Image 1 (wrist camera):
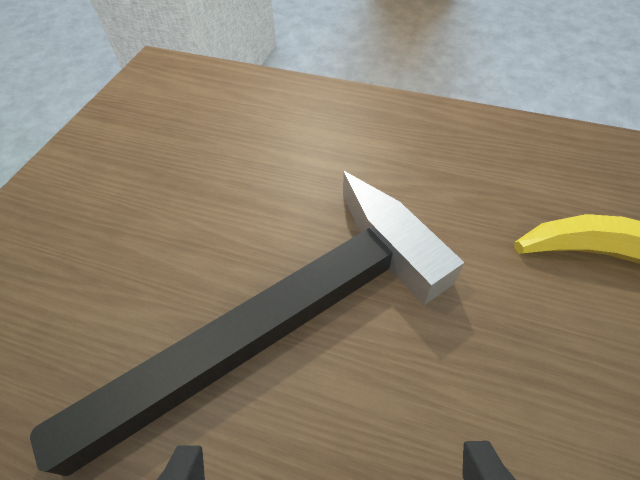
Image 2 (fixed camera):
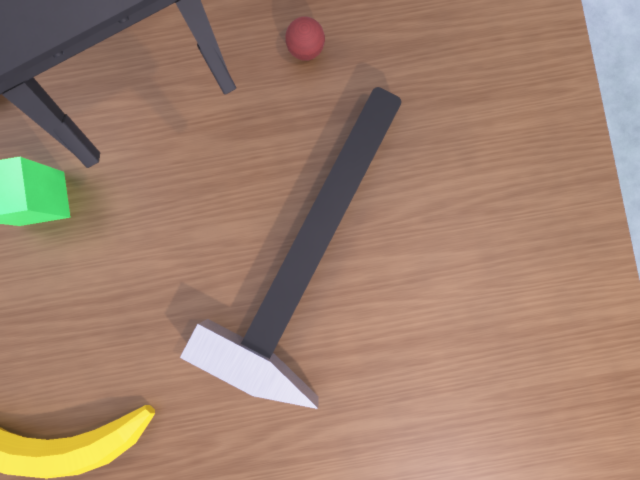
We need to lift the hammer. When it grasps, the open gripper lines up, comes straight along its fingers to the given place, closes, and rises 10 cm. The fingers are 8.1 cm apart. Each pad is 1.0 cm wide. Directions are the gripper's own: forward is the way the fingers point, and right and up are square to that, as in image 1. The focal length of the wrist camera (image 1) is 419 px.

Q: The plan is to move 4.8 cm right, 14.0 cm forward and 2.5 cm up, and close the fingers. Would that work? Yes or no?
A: No

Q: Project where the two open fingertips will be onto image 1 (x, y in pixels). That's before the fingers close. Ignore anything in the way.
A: [340, 272] and [468, 269]
